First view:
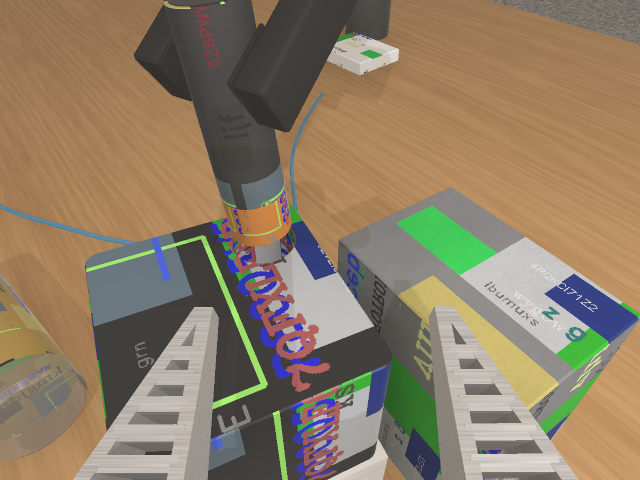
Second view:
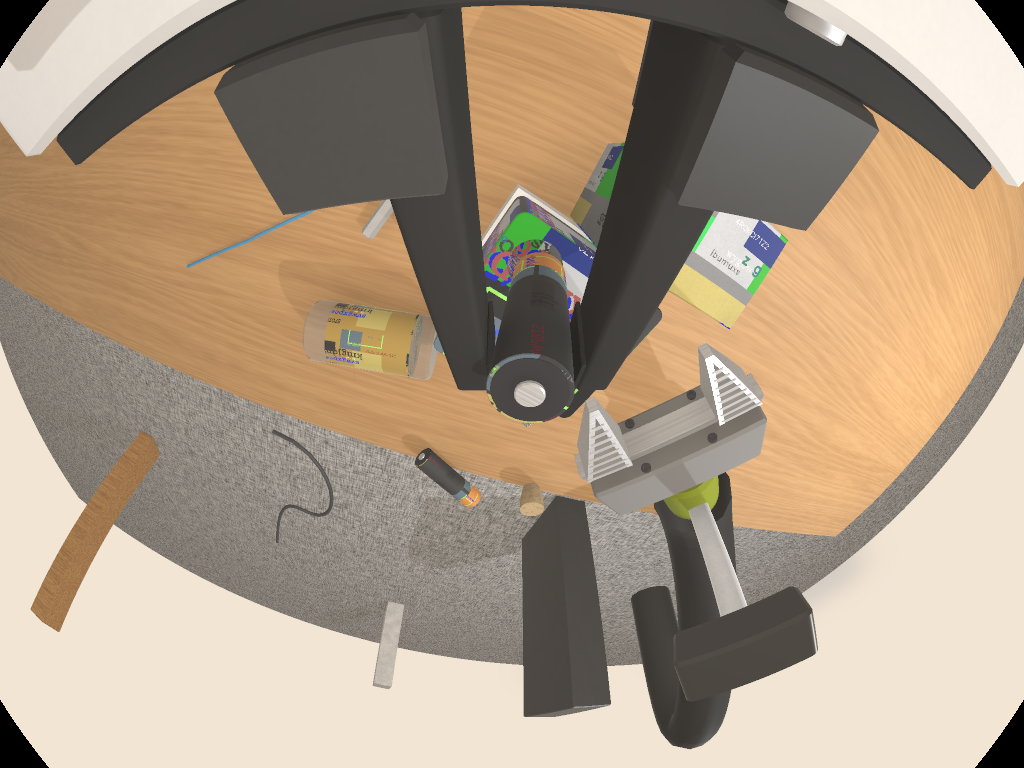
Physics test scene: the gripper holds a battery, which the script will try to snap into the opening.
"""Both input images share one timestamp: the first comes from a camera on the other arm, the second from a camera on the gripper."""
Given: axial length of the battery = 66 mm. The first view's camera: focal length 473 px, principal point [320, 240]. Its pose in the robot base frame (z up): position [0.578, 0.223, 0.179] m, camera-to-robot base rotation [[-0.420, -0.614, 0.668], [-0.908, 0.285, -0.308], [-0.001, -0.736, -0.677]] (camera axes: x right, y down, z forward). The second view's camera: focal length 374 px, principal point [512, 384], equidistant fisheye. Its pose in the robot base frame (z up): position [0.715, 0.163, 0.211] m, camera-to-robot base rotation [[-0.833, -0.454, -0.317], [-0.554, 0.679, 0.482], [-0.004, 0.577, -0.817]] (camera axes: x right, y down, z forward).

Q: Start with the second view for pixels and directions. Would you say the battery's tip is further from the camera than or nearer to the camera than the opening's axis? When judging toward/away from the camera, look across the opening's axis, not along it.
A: Further

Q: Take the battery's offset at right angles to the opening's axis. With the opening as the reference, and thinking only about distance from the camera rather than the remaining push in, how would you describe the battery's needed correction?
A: Closer to the camera

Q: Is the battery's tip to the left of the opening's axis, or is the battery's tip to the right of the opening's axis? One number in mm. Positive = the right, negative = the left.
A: 0.8

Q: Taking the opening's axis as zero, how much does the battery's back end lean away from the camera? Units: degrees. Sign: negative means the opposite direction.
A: 1.3

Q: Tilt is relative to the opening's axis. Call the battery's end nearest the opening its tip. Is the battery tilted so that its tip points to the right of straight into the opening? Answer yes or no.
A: yes

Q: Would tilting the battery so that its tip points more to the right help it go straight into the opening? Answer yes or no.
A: no
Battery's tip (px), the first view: [261, 226]
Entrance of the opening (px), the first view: [263, 240]
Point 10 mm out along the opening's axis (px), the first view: [260, 215]
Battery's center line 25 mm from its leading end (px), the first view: [244, 155]
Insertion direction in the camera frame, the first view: [0.00, 0.74, 0.68]
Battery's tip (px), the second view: [539, 276]
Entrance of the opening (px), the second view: [535, 266]
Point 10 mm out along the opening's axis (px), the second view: [536, 274]
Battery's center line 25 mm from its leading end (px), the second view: [537, 306]
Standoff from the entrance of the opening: 7.3 mm
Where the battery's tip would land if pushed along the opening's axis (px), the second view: [538, 270]
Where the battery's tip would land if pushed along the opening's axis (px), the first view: [263, 244]
